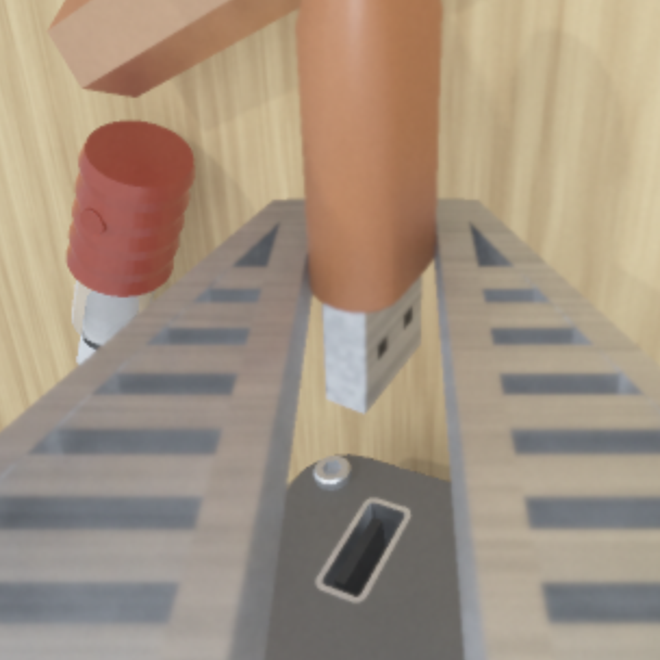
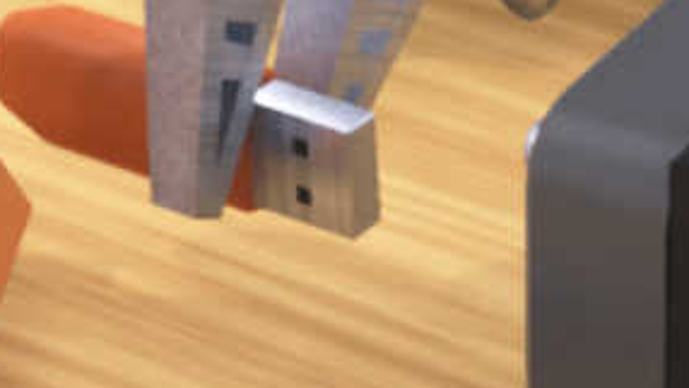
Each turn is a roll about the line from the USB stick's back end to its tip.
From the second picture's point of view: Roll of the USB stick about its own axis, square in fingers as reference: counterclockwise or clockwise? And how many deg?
counterclockwise, 28.2 deg
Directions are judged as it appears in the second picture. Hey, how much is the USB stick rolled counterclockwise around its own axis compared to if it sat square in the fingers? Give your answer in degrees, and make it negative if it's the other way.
+28.2
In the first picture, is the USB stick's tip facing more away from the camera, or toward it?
away
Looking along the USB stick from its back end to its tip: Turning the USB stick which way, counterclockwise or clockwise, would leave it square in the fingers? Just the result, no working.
counterclockwise
